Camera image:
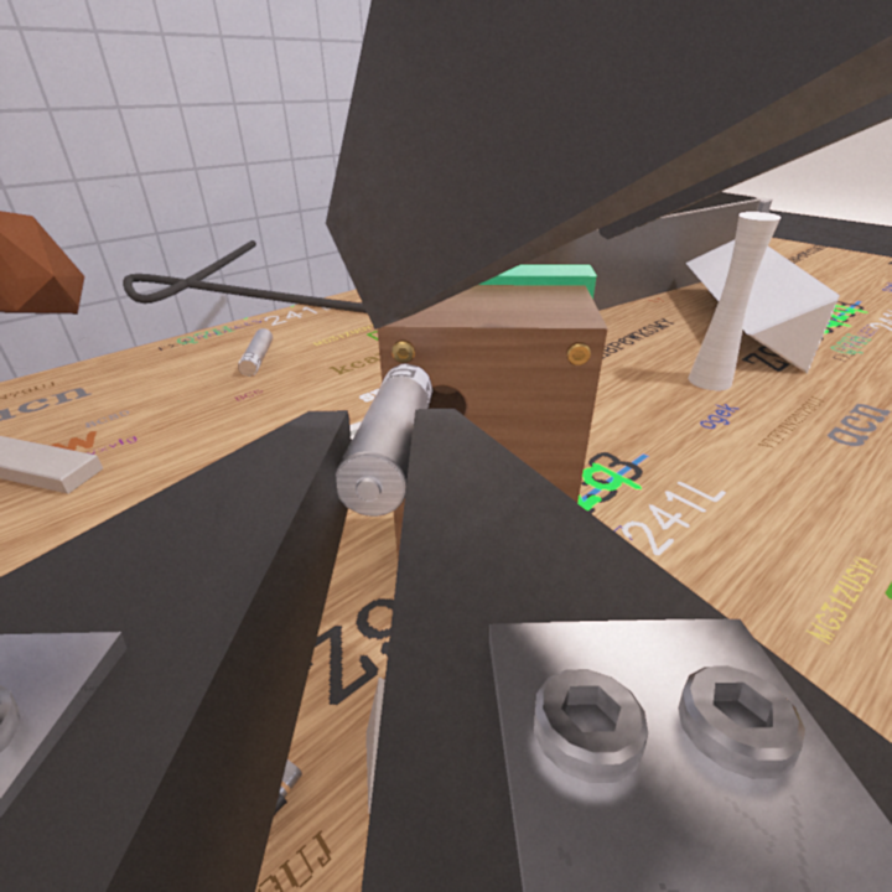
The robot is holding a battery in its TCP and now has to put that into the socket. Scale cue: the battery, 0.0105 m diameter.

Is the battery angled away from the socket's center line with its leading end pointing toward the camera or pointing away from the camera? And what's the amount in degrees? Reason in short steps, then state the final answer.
Leading end at [407, 387]
30 mm back along its center line: [385, 445]
If it were straight, that would be at [388, 471]
The difference has a component of 23.6 px toward the camera
At about 4.79 px/mm, that's 23.6 / 4.79 = 4.9 mm
Its back end leans asin(4.9 / 30) = 9° that way, so its leading end points away from the camera
Answer: Away, 9°

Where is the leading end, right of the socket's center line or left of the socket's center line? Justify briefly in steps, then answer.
Leading end at [407, 387], socket at [442, 407]
Gap along the axis ≈ 5.9 mm
Pushed straight in, it lands at [410, 375]
Its miss has a component of 37.1 px left
Scale that way ≈ 4.36 px/mm
Offset = 37.1 / 4.36 = 8.5 mm
Answer: Left

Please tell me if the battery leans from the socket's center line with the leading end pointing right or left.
Right

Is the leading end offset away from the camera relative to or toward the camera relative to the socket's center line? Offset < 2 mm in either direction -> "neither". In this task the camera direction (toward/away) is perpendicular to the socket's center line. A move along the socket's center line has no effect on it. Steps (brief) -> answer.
Leading end at [407, 387], socket at [442, 407]
Gap along the axis ≈ 5.9 mm
Pushed straight in, it lands at [410, 375]
Its miss has a component of 26.8 px toward the camera
Scale that way ≈ 3.82 px/mm
Offset = 26.8 / 3.82 = 7.0 mm
Answer: Toward
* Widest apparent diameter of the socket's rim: 47 px
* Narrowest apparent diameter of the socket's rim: 40 px
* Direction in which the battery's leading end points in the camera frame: [0.06, -0.42, 0.91]
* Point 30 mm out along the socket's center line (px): [433, 488]
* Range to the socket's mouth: 12.4 cm
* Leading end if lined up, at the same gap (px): [441, 421]
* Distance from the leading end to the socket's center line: 11.0 mm
